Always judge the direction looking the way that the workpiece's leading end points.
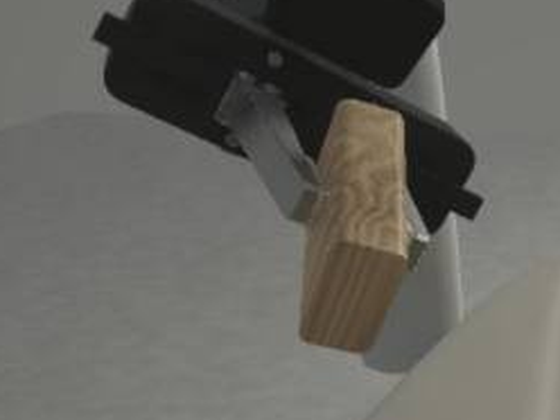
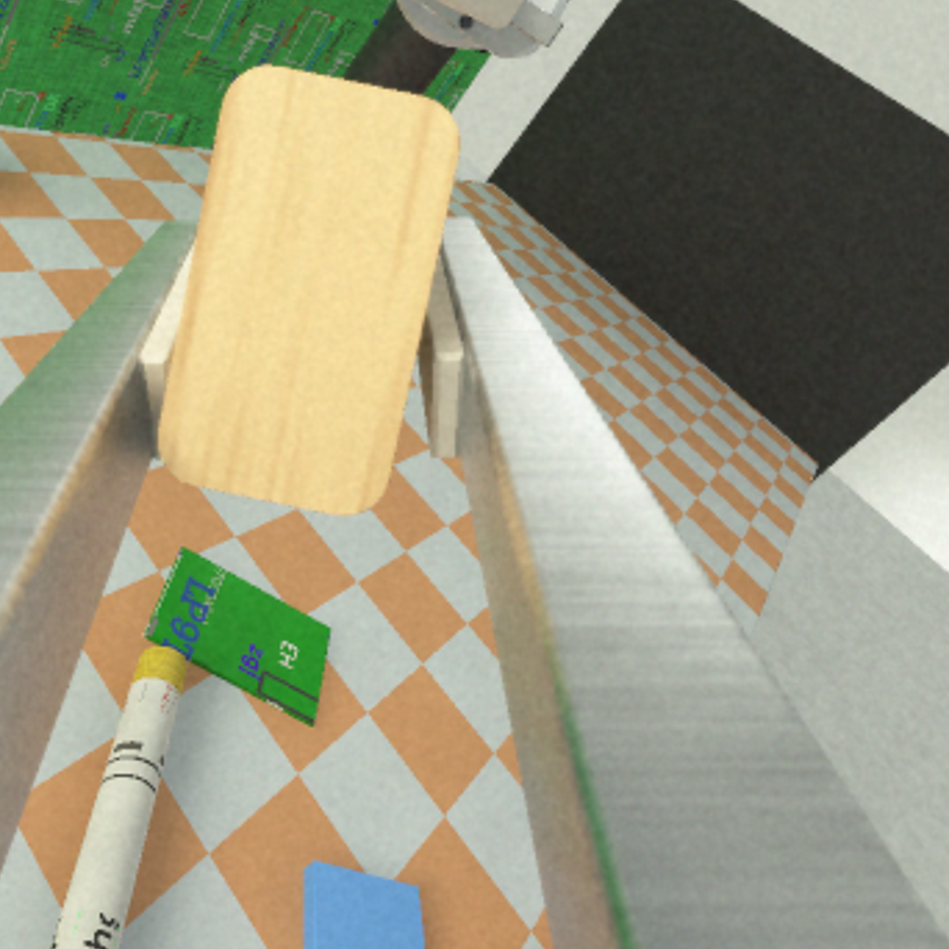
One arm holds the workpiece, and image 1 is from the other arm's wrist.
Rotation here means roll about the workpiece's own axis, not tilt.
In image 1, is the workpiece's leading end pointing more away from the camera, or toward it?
Toward
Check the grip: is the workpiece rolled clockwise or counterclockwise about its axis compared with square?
Clockwise
